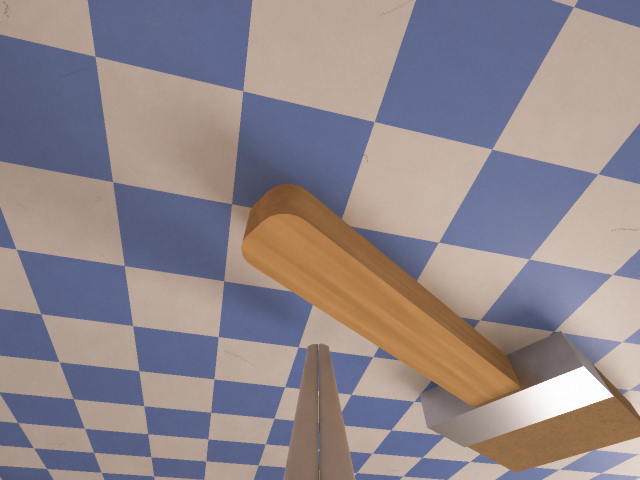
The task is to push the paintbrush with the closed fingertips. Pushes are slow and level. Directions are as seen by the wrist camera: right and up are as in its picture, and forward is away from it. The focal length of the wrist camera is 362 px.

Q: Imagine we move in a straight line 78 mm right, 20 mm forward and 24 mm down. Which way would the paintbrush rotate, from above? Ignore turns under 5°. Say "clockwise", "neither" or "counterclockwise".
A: neither
